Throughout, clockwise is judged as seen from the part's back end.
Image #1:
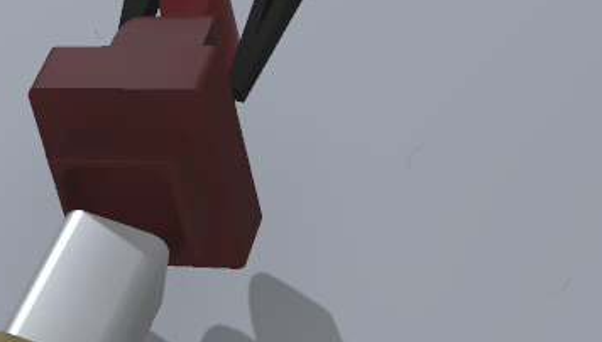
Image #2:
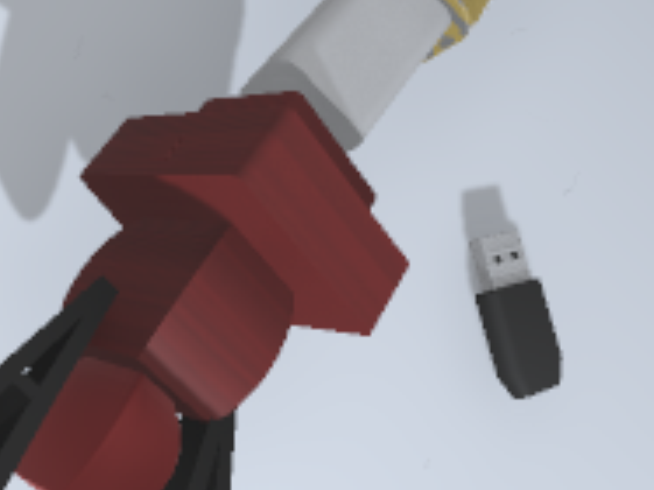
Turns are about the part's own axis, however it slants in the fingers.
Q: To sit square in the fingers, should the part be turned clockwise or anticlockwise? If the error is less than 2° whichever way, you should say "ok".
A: anticlockwise
